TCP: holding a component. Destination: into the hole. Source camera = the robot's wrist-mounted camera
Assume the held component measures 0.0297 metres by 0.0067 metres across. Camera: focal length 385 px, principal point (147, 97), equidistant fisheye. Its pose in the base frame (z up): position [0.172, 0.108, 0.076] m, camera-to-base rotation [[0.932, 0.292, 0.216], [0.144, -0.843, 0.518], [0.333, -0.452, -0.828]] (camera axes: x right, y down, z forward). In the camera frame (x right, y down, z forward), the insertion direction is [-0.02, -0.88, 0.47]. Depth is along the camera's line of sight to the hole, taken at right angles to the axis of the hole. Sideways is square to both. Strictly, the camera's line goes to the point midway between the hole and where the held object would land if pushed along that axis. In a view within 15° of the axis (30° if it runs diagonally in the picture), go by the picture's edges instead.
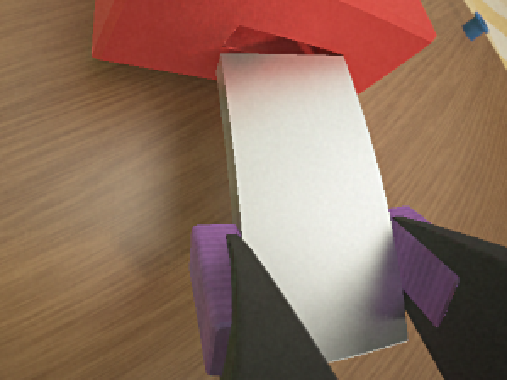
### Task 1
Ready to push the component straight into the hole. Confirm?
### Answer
No. Tilt the component's back end 5° away from the viewer, pivoting on its tip. Turn it 20° clockwise, as seen from its back end. Move the component 2 mm to the right and 1 mm toward the viewer. Then guide it straight in.

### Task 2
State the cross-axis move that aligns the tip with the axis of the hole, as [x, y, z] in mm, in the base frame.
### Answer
[0.8, 0.1, 2.1]

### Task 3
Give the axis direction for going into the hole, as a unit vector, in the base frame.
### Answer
[-0.18, 0.98, 0.00]

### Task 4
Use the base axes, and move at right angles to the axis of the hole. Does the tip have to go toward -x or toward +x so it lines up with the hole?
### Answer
+x

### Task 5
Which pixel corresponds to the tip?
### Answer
(281, 63)

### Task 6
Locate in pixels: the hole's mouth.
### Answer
(287, 50)

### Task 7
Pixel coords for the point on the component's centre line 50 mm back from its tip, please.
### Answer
(323, 292)

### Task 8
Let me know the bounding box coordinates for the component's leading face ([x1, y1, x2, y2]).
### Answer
[215, 52, 343, 72]

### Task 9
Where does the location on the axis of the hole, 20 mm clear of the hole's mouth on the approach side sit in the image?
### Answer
(305, 131)

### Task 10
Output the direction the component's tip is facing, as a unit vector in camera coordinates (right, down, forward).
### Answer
[0.00, -0.84, 0.55]

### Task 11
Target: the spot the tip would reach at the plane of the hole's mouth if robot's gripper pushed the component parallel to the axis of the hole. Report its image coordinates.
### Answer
(279, 54)
